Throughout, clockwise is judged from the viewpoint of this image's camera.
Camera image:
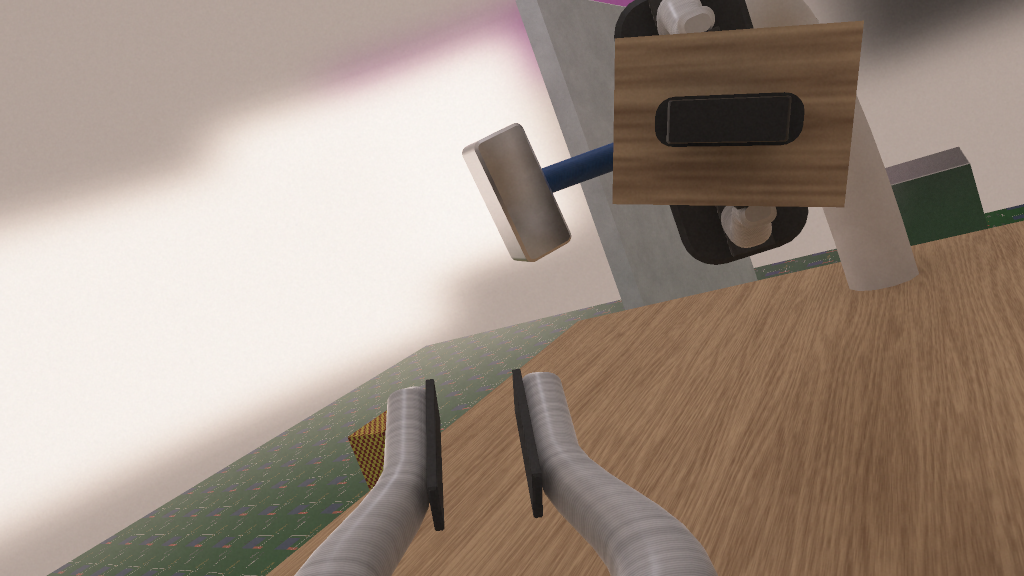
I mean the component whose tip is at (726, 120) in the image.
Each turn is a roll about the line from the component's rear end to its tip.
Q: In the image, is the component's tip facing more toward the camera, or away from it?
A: toward
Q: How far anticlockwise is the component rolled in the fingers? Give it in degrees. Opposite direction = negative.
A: -20
